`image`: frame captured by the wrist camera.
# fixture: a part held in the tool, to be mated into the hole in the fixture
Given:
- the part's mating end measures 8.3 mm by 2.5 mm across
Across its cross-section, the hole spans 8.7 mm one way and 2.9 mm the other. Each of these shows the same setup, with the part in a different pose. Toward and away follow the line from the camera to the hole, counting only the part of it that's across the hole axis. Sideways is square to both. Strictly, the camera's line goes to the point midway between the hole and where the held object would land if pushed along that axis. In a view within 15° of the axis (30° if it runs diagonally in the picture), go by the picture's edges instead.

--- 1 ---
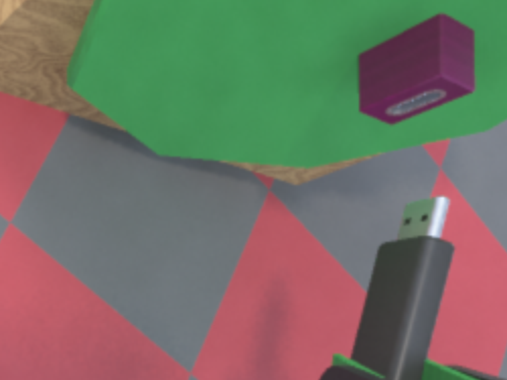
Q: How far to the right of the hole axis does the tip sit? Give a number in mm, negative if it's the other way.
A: 1.6

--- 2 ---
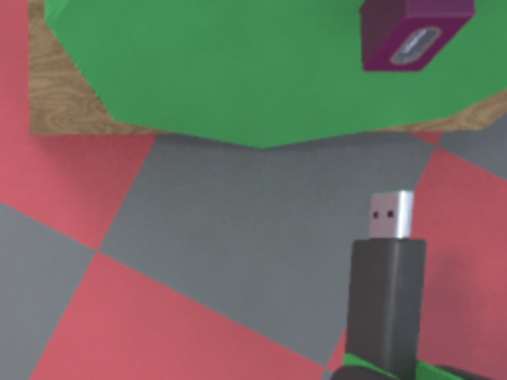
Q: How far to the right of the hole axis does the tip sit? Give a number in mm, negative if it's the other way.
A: -4.0

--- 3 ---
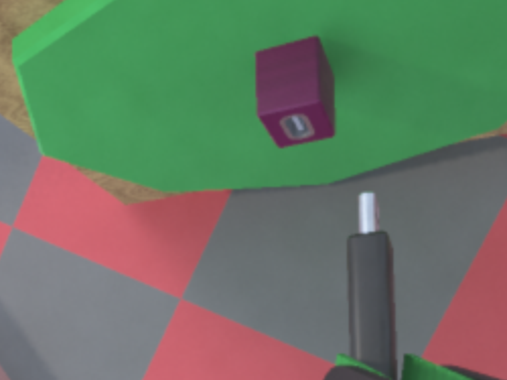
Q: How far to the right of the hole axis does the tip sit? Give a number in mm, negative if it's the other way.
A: 10.6

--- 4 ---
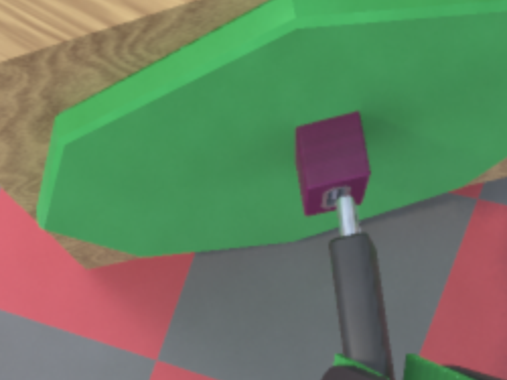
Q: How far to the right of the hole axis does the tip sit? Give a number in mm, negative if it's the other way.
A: 1.5

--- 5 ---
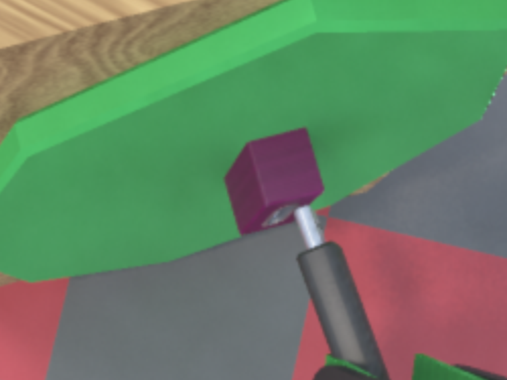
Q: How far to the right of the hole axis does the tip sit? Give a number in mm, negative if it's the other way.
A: 3.7

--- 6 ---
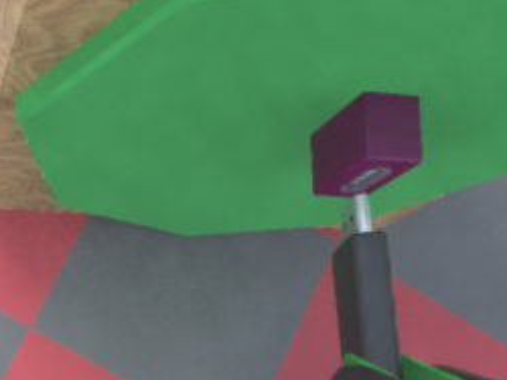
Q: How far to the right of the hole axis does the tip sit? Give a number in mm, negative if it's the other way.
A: -1.9

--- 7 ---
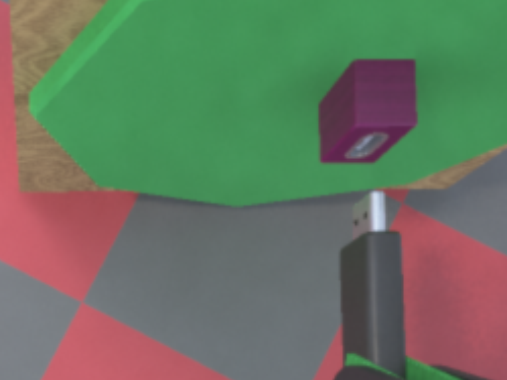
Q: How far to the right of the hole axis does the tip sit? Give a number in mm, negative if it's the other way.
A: 0.0

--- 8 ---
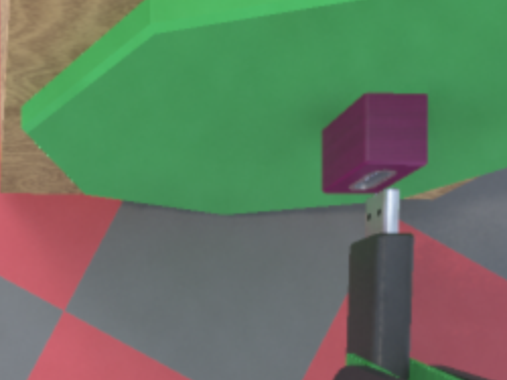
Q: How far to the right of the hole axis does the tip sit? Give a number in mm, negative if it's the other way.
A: 1.6
